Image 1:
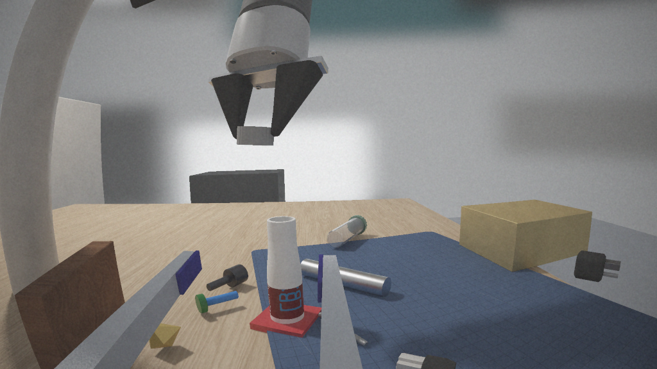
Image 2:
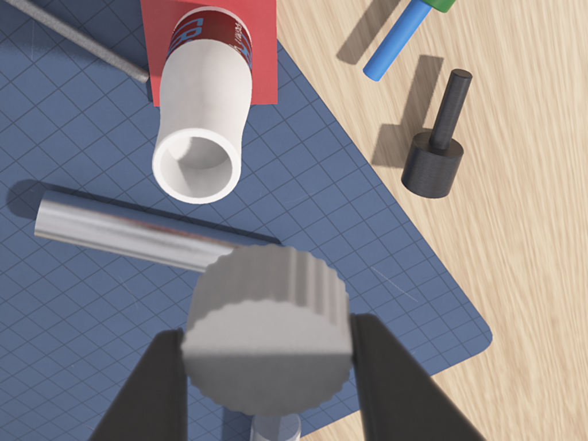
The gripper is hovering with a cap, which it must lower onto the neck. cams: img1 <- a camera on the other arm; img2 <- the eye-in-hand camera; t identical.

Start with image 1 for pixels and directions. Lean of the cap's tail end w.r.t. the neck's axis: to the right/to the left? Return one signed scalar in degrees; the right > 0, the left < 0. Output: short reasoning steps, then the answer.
Leading end at (255, 145)
10 mm back along its center line: (255, 131)
If it were straight, that would be at (254, 131)
The difference has a component of 1.0 px to the right
At about 1.39 px/mm, that's 1.0 / 1.39 = 0.7 mm
Its tail end leans asin(0.7 / 10) = 4° that way, so its leading end points to the left
Answer: 4

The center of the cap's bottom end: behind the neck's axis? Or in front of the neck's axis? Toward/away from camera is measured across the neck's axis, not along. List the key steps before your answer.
Image 1: leading end at (255, 145), neck at (281, 219)
Image 2: leading end at (270, 305), neck at (196, 168)
Let g be the gap along the axis, d the offset away from image 1's camera, and s the offset to the right in image 1
s ≈ -16.8 mm
In image 1 it looks 53.4 mm out along the axis: 0.98 g + 0.21 d + 0.01 s = 53.4
In image 2 it looks 15.4 mm across the axis (right is positive): 0.65 d - 0.76 s = 15.4
Solving: g = 53.8 mm, d = 4.0 mm
Answer: Behind

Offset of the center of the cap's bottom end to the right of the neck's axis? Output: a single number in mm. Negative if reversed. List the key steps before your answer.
Leading end at (255, 145), neck at (281, 219)
Gap along the axis ≈ 53.9 mm
Pushed straight on, it lands at (258, 219)
Its miss has a component of 23.0 px to the left
Scale that way ≈ 1.37 px/mm
Offset = 23.0 / 1.37 = 16.8 mm
Answer: -16.8

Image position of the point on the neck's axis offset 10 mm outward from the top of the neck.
(280, 205)

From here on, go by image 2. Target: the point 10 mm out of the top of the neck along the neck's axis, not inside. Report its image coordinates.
(193, 191)

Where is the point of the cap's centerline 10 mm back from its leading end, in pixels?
(267, 348)

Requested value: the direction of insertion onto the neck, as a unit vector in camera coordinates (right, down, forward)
[-0.05, -0.58, 0.81]

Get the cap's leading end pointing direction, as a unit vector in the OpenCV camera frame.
[0.02, -0.59, 0.81]

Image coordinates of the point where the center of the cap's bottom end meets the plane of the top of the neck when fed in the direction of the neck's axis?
(265, 149)
